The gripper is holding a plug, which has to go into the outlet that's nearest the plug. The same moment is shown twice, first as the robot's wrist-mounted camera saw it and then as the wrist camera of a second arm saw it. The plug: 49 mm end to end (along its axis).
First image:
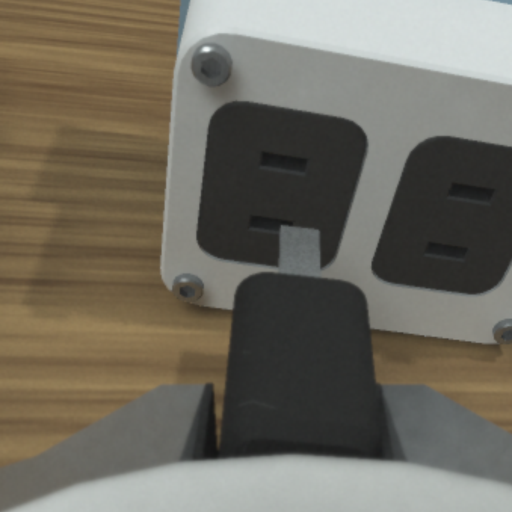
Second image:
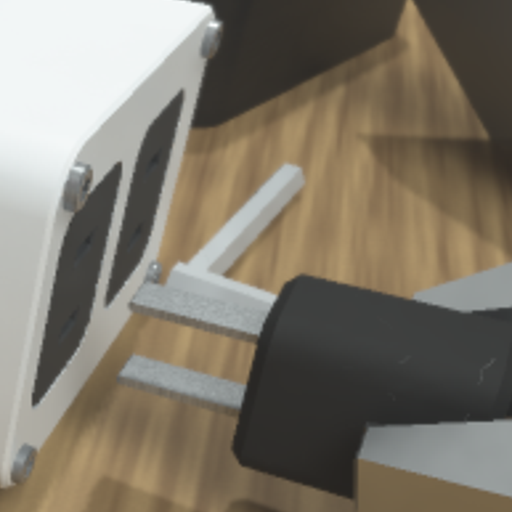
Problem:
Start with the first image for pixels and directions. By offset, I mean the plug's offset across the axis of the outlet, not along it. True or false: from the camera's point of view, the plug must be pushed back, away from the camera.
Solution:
False
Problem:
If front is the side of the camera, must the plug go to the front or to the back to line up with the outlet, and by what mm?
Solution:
To the front, 7.7 mm.
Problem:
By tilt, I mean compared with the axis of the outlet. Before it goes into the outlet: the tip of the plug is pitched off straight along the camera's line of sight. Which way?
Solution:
Away from the lens
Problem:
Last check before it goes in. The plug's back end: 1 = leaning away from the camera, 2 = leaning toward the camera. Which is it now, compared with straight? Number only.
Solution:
2
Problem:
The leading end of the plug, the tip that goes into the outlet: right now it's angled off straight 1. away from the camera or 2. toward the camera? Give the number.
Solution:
1
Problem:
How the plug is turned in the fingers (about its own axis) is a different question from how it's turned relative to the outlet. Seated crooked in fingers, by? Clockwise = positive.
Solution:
+8°
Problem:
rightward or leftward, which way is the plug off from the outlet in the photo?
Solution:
rightward
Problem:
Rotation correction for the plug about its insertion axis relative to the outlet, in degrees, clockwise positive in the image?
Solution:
+3
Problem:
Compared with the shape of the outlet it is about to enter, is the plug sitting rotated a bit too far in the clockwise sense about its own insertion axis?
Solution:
No
